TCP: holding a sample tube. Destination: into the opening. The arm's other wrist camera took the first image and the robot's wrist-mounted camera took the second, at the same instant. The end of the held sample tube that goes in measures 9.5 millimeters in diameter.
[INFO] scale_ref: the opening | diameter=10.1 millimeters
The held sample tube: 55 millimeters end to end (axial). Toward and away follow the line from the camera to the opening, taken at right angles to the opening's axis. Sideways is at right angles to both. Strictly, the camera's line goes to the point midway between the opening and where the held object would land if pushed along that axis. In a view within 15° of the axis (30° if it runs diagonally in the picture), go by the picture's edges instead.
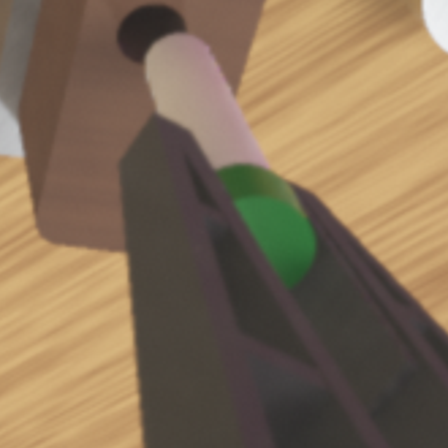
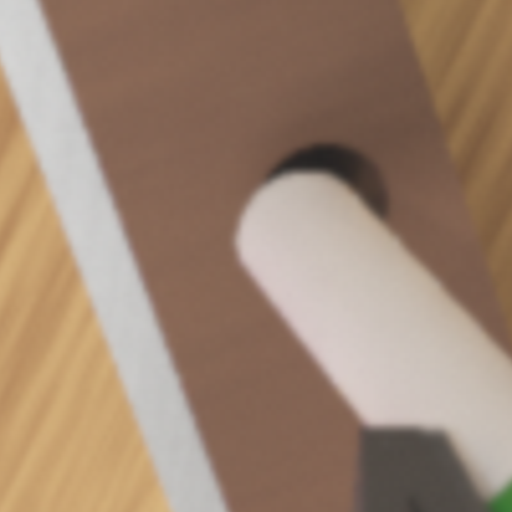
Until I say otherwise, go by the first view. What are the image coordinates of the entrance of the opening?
(151, 34)
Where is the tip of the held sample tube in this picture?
(178, 63)
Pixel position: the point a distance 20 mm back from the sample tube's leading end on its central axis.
(200, 116)
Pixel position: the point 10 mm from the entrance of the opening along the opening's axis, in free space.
(165, 67)
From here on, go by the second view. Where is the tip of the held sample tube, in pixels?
(296, 227)
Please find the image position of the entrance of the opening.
(323, 206)
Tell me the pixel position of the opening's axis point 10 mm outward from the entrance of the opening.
(351, 244)
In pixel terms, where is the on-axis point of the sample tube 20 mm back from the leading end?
(392, 340)
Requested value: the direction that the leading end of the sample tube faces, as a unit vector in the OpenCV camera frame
[-0.13, -0.36, 0.92]
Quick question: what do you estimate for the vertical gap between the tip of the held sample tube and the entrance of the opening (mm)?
5.8
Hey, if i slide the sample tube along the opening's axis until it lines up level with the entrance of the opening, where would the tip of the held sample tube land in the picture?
(281, 205)
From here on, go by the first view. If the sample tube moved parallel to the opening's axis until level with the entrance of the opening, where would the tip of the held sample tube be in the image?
(170, 44)
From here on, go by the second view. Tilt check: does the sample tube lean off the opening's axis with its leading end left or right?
left
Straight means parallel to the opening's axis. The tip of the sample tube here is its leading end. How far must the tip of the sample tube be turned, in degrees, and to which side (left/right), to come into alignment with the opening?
8 degrees, right
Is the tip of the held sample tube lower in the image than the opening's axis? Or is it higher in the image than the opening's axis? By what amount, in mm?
0.0 mm
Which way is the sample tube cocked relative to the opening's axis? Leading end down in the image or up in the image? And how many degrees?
6° up
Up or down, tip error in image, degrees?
Up 6°
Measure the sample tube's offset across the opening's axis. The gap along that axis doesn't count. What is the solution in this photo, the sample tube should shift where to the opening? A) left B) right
B
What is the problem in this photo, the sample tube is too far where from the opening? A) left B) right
A
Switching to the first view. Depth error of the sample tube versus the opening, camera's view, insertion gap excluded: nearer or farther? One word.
farther
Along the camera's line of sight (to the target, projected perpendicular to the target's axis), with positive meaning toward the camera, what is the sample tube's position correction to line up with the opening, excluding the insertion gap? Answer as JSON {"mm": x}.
{"mm": 2.6}
